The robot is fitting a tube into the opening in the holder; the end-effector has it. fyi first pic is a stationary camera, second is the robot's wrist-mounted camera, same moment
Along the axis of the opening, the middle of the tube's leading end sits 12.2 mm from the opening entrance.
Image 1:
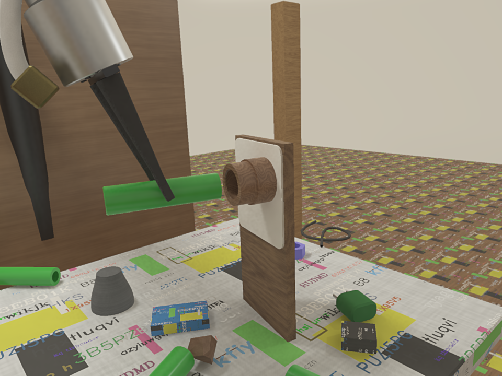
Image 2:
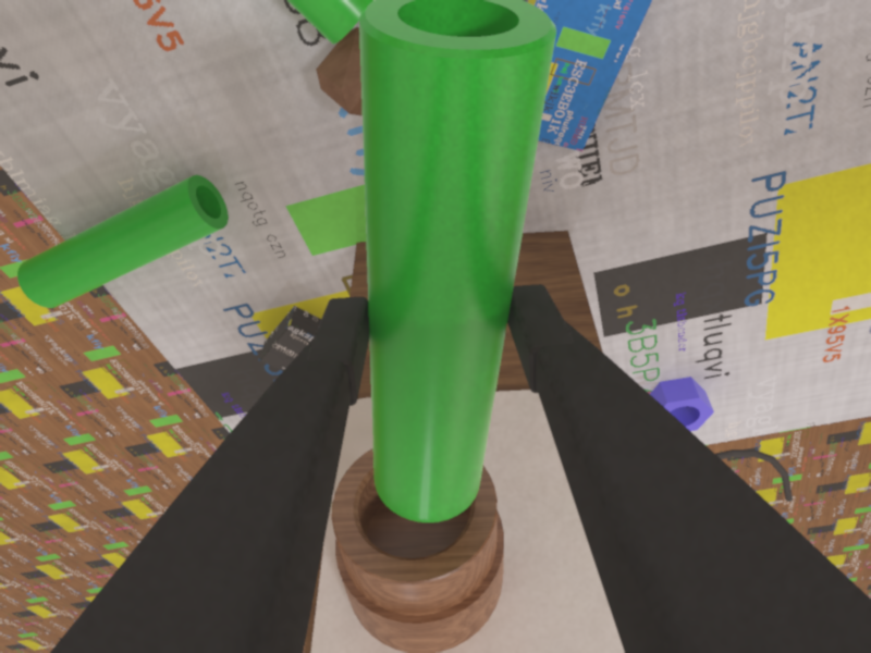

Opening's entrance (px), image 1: (231, 184)
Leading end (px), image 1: (217, 185)
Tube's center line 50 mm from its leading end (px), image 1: (166, 192)
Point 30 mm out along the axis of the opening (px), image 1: (202, 189)
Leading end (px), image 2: (427, 474)
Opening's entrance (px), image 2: (414, 502)
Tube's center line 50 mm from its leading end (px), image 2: (437, 321)
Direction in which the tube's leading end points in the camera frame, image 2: [-0.05, 0.73, 0.68]
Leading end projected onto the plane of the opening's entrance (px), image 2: (430, 501)
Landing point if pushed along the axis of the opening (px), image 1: (229, 184)

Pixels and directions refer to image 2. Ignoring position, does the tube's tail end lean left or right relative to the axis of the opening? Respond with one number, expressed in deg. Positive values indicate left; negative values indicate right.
-6

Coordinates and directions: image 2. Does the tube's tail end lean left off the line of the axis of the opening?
No

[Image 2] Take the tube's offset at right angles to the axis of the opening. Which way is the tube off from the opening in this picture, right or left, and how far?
Right, 4 mm

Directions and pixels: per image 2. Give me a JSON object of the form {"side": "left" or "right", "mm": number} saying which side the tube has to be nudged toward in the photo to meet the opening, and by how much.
{"side": "left", "mm": 4}

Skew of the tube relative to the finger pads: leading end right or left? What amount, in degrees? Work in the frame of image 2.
Left, 6 deg
